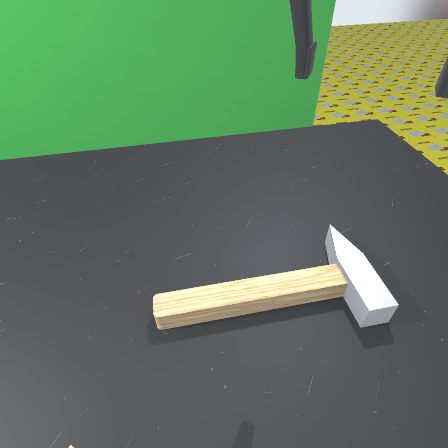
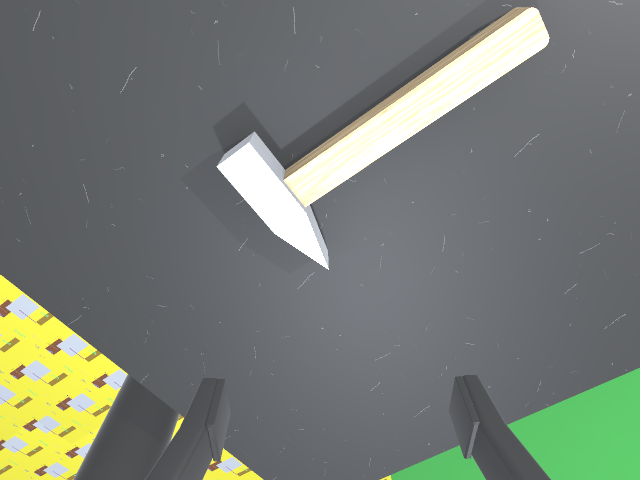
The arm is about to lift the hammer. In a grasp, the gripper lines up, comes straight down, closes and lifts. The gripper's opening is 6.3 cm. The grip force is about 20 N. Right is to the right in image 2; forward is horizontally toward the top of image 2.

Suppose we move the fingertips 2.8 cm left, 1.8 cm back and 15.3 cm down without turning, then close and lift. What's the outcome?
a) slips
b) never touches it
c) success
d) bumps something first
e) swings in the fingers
c
